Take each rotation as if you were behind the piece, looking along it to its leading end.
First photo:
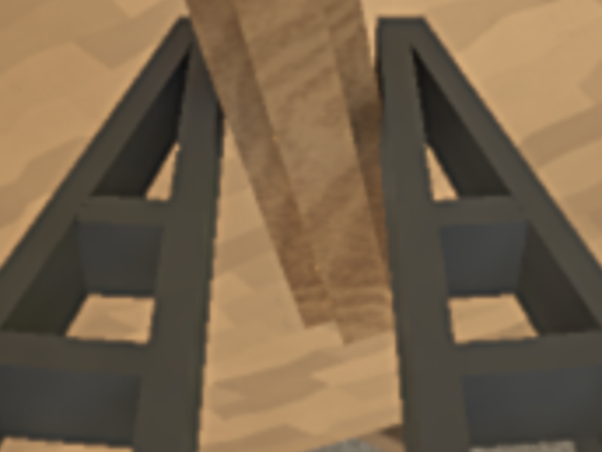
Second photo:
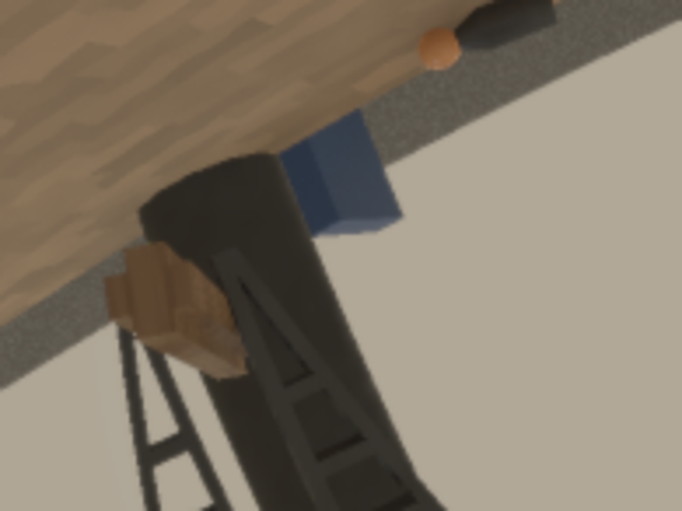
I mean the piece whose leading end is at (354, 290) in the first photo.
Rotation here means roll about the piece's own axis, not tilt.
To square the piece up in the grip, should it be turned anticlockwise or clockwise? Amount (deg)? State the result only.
14.7° clockwise

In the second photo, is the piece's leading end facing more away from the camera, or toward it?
toward

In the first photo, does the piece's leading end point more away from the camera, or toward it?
away
